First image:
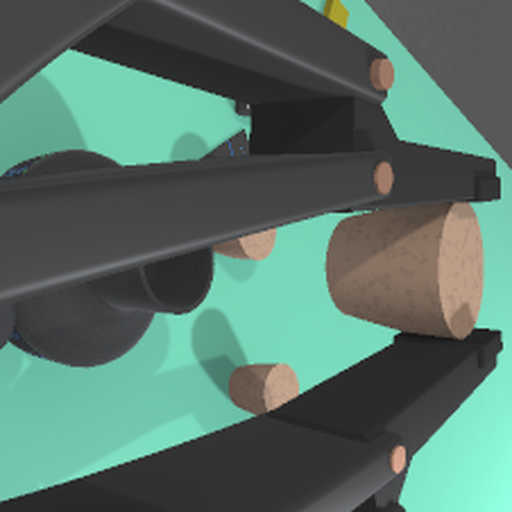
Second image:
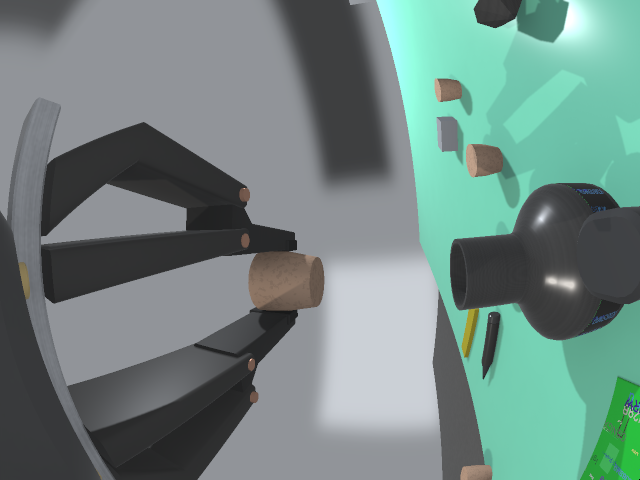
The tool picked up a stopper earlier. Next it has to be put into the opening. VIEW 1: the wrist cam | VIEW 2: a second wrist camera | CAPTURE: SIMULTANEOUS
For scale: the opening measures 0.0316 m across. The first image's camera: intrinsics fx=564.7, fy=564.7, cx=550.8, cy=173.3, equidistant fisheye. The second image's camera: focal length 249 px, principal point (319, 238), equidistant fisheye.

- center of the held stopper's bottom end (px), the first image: (351, 266)
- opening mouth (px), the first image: (178, 260)
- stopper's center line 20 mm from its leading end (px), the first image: (423, 268)
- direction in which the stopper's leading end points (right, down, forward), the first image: [-0.98, 0.03, 0.17]
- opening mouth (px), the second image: (457, 274)
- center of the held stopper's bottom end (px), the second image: (317, 281)
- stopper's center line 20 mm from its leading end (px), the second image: (281, 280)
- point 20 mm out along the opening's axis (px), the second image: (418, 278)
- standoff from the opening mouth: 70.2 mm
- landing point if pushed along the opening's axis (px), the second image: (459, 272)
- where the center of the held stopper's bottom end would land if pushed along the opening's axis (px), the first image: (170, 266)
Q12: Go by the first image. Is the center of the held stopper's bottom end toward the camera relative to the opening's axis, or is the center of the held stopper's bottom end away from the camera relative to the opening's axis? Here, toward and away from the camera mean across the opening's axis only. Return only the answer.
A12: toward
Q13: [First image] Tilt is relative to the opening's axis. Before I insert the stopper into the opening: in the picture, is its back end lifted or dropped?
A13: Dropped
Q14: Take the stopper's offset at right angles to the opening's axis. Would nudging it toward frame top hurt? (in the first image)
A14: No
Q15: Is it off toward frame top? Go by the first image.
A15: No
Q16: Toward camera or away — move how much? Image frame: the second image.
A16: 4.5 mm away from the camera.
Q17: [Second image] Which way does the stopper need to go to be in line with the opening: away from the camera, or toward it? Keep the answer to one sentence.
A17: It needs to go away from the camera.
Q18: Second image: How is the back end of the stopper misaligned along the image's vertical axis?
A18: Tilted up
